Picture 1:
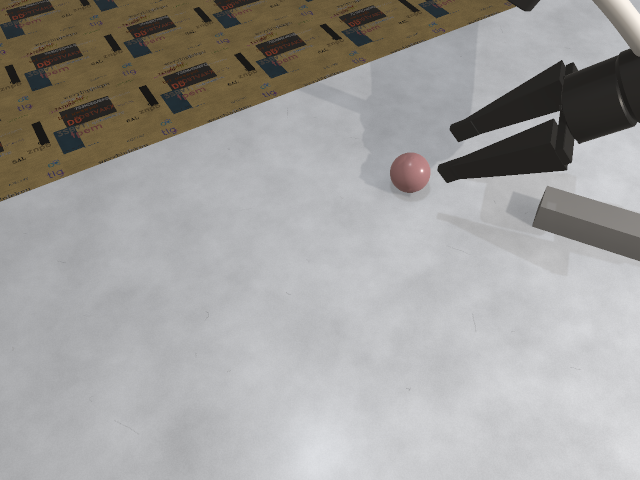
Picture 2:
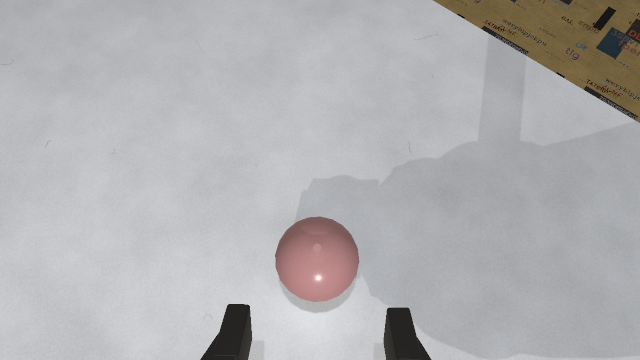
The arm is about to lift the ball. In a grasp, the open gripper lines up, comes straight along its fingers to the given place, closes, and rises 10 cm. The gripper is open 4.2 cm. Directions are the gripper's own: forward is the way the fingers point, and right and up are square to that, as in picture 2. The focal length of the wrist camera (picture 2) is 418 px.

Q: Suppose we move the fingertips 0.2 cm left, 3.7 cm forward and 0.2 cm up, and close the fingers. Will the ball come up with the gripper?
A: Yes.

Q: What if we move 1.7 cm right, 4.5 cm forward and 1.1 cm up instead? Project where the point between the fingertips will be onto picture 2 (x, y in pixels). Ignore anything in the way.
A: (362, 220)
